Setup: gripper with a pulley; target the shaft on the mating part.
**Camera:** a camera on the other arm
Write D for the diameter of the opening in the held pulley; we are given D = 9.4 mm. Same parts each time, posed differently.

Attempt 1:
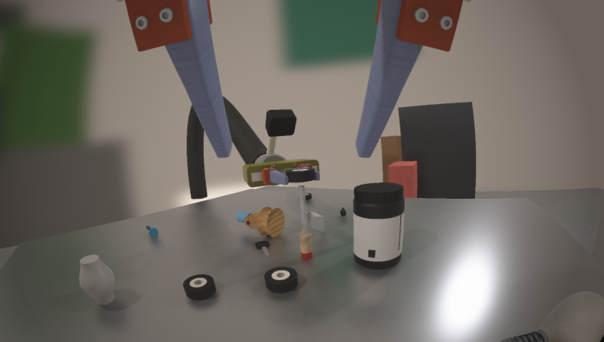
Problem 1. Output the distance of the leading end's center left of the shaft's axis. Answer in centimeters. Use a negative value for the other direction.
0.0
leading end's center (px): [300, 180]

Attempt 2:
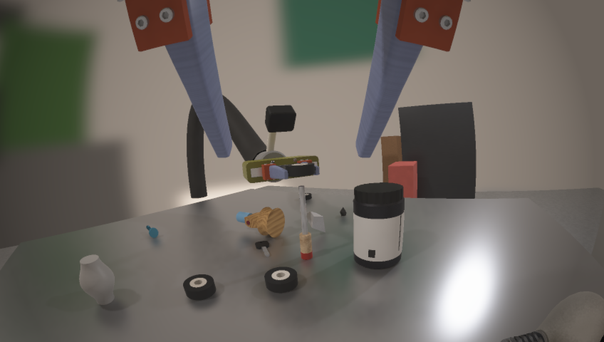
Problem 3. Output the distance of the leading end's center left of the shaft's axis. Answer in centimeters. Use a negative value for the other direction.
0.0
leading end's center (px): [300, 174]

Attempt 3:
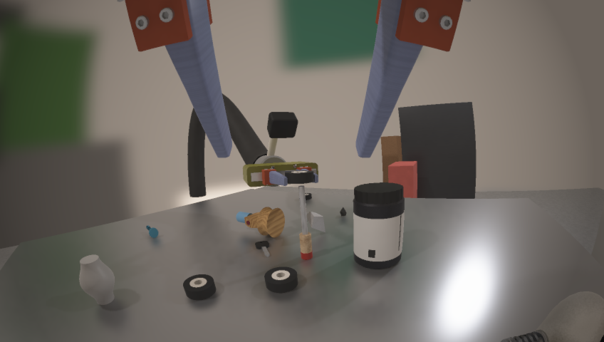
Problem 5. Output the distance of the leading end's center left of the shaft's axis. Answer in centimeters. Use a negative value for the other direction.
0.2
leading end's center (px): [299, 181]

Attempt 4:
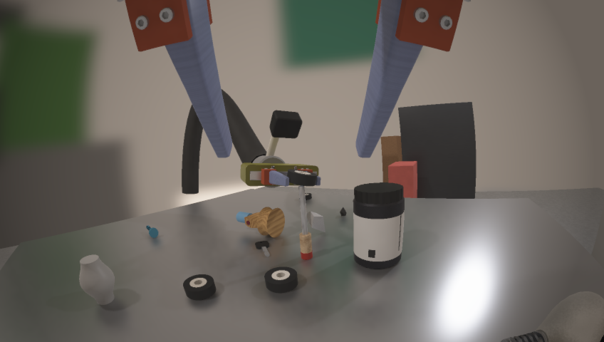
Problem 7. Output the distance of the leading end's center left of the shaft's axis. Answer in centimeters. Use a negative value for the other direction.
0.0
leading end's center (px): [300, 182]

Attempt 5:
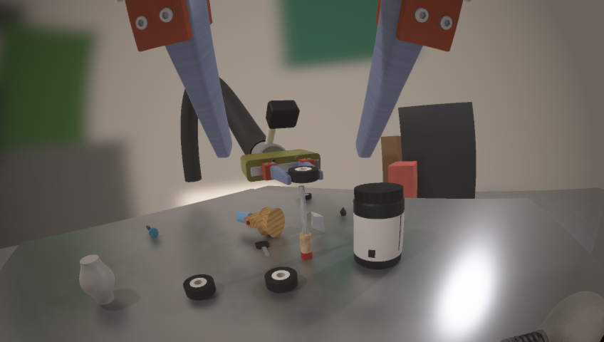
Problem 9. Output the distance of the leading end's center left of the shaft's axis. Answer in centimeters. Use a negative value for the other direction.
-0.3
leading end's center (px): [303, 179]

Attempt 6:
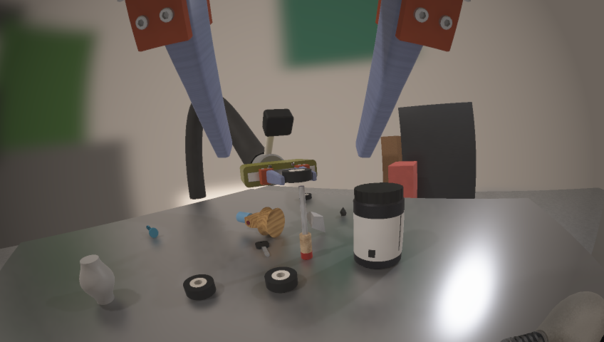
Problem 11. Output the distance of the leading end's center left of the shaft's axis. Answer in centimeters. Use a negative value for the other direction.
0.4
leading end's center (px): [297, 180]

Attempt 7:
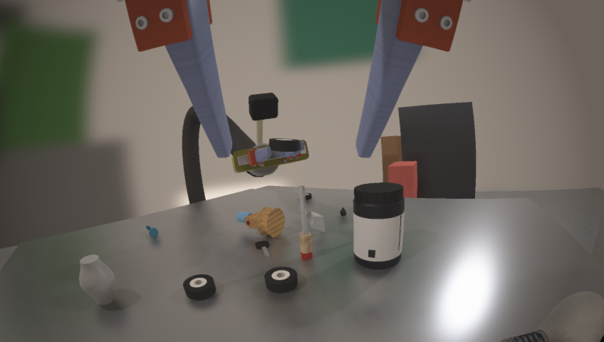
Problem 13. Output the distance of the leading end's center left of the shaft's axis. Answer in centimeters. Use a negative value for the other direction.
1.7
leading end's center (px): [283, 150]

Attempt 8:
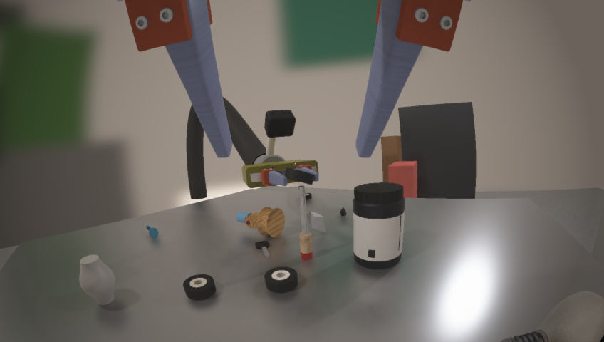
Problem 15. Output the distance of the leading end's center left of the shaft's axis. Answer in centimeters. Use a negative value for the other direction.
0.4
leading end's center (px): [297, 181]
